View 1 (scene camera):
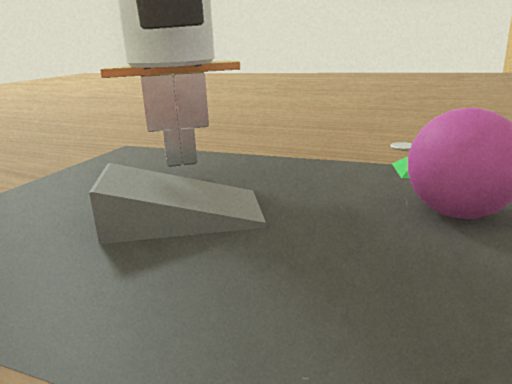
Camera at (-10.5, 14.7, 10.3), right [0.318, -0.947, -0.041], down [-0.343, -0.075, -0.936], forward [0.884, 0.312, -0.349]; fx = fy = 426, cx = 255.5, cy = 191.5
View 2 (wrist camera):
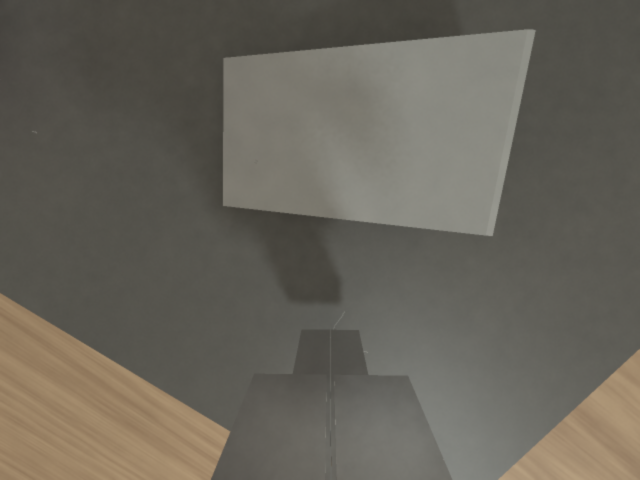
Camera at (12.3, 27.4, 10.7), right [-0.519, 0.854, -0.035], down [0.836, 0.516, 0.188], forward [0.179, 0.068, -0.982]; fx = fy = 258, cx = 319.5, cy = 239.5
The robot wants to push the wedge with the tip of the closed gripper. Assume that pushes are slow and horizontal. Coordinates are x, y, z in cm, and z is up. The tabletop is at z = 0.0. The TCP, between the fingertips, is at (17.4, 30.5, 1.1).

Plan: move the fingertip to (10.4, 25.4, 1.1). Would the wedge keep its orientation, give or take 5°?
No.

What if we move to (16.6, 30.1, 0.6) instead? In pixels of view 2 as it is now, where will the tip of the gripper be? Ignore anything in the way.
(332, 313)

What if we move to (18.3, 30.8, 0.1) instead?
(325, 345)

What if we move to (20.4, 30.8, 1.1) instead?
(299, 396)

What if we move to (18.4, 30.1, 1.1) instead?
(307, 353)
